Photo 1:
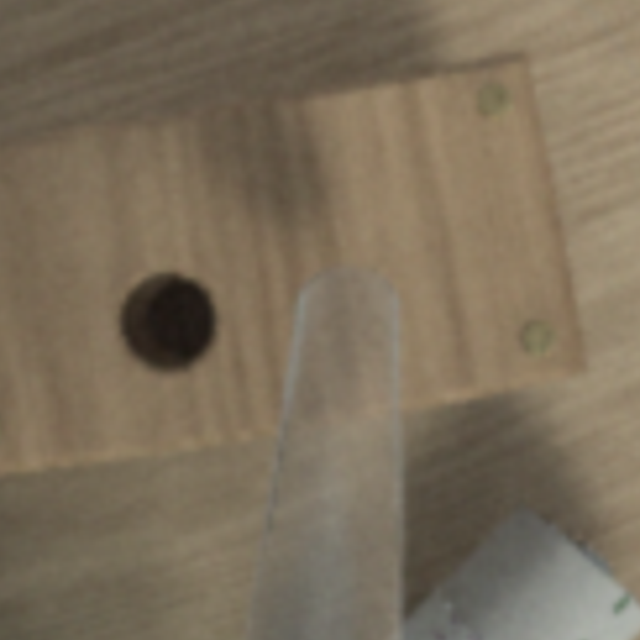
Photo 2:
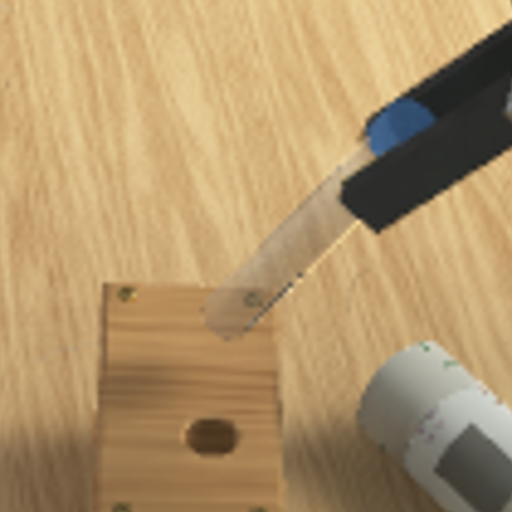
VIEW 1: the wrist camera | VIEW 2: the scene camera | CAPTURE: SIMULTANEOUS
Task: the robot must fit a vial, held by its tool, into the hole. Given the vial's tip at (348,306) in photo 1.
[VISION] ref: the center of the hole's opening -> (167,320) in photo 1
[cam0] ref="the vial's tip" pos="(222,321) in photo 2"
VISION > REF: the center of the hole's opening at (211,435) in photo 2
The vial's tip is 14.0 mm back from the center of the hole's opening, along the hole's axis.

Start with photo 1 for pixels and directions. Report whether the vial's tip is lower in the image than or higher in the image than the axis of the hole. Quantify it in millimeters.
2 mm higher
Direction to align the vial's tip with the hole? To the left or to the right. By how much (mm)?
19 mm left
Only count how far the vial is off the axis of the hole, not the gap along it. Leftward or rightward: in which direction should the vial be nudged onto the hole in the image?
Leftward
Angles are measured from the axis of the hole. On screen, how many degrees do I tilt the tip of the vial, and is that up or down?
28°, down
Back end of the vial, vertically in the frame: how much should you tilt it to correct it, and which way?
28°, up
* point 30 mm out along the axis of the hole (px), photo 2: (219,329)
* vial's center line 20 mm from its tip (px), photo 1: (341,415)
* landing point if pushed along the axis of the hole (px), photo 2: (218,369)
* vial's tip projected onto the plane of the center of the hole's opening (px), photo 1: (339,305)
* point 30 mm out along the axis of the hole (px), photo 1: (139,326)
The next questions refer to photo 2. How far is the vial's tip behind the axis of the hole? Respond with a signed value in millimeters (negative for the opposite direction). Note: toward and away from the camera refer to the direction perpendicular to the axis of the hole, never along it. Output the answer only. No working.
+19
